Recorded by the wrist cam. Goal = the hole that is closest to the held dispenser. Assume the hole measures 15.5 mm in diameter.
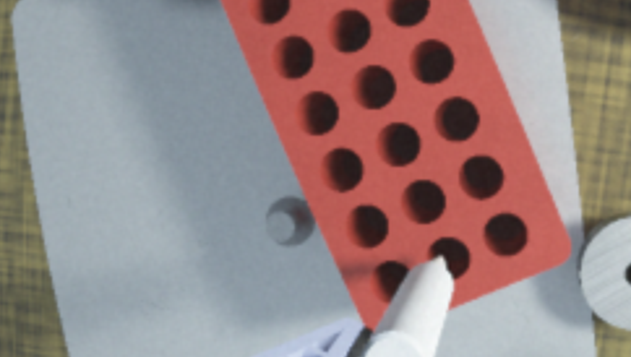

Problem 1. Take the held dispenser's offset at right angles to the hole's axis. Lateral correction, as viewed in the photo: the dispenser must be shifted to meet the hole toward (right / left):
Right

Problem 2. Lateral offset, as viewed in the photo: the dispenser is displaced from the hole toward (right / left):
Left

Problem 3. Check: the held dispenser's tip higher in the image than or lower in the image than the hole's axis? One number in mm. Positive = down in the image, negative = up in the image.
-1.0

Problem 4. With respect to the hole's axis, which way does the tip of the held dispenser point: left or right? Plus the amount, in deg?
0°

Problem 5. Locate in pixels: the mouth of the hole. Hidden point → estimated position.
(448, 258)

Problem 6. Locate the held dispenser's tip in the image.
(439, 260)

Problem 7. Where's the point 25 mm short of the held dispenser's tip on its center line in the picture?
(433, 274)

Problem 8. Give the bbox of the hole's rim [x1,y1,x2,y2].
[425, 236, 470, 280]

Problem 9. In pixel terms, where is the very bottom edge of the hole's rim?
(448, 280)

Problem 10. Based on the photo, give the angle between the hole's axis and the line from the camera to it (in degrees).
11

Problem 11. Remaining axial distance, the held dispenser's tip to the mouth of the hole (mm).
Unclear when looking along the axis: about 0 to 13 mm. A side view would settle it.

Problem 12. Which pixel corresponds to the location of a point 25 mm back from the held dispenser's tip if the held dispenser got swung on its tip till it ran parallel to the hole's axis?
(433, 274)

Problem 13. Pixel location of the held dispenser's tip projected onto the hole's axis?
(446, 262)

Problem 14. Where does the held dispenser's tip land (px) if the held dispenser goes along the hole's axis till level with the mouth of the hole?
(441, 255)
